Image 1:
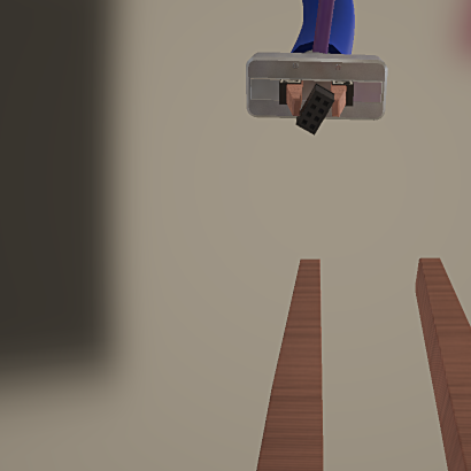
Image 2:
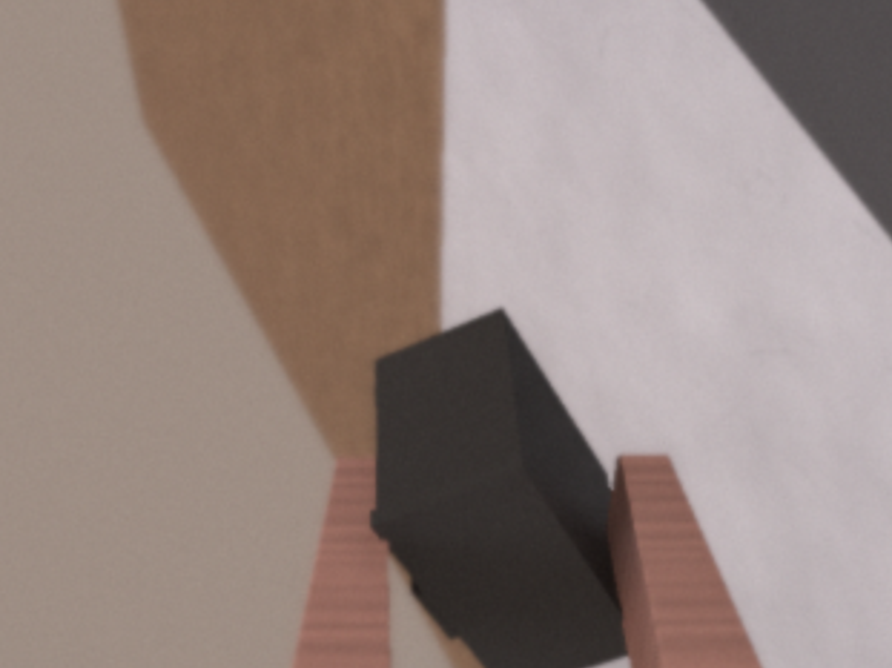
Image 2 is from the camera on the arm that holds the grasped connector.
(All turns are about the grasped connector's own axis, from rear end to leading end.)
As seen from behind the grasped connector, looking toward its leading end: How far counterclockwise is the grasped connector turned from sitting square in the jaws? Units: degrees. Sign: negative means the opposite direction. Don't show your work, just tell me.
28
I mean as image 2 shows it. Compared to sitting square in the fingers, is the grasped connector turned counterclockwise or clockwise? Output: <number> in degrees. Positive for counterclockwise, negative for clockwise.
28
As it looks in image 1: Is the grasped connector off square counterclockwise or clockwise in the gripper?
Clockwise
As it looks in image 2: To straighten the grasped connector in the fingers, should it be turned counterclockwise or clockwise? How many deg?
28° clockwise
